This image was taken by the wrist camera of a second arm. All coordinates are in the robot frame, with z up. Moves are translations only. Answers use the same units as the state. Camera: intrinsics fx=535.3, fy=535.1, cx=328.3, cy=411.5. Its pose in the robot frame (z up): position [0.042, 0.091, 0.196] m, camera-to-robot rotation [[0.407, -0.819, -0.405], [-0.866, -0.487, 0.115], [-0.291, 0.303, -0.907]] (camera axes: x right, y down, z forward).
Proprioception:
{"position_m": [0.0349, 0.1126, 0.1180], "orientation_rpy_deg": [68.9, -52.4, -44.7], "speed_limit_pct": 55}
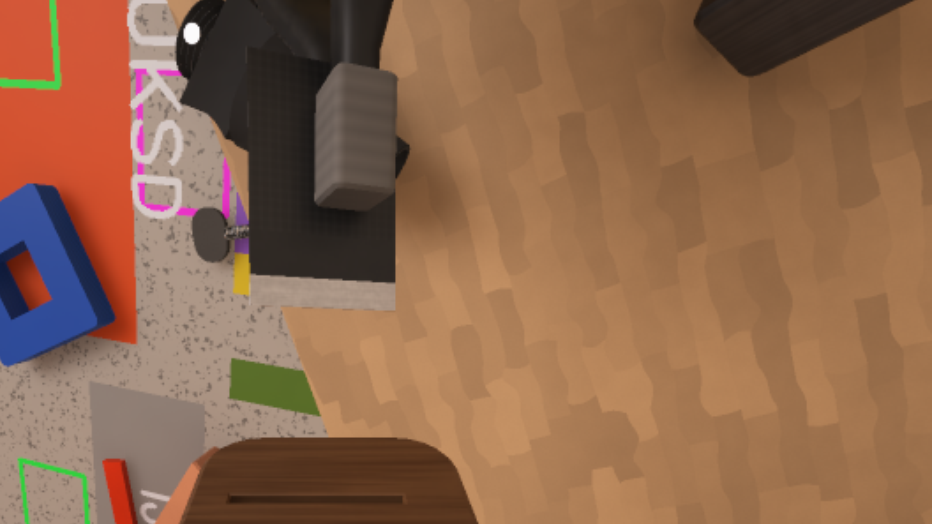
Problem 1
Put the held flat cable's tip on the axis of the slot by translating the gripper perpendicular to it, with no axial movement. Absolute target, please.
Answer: [0.0342, 0.1082, 0.1342]

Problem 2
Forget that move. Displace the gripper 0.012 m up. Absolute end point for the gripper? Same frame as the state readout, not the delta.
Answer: [0.0349, 0.1126, 0.1300]
